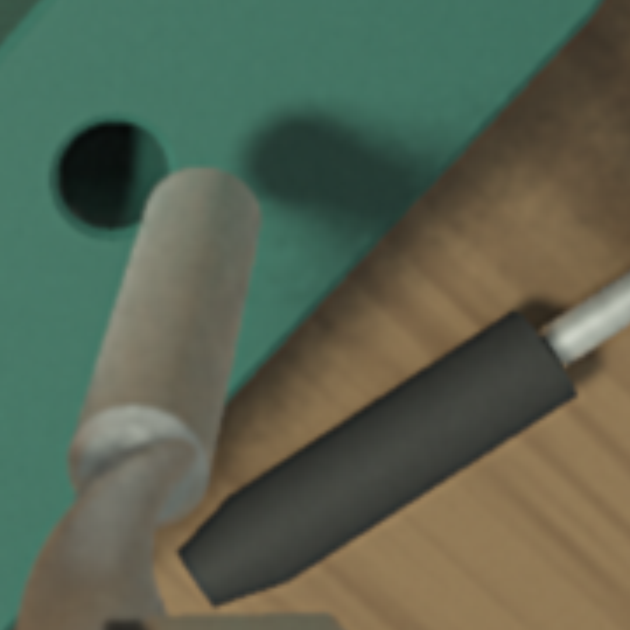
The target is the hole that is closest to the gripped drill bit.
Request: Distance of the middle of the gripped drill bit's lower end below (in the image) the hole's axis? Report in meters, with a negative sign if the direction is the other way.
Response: -0.0004
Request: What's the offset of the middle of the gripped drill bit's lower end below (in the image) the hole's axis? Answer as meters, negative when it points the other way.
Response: -0.0004
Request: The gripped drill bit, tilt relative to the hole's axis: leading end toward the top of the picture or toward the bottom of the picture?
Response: up
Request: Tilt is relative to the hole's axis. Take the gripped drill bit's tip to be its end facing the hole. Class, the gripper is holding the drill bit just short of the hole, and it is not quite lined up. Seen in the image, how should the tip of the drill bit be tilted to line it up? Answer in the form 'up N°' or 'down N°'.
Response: down 11°
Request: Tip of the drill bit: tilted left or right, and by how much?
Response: Right by 15°
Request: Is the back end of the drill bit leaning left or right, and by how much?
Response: Left, 15°
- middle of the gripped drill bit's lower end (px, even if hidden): (204, 215)
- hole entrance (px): (114, 177)
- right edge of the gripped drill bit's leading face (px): (249, 220)
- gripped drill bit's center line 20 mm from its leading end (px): (168, 350)
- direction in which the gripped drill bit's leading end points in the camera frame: [0.27, -0.43, 0.86]
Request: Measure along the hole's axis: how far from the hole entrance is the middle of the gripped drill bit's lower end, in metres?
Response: Hard to tell when looking along the axis: roughly 0.0080 to 0.0250 m. A side view would help.
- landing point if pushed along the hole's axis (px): (167, 171)
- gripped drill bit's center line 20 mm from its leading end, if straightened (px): (267, 290)
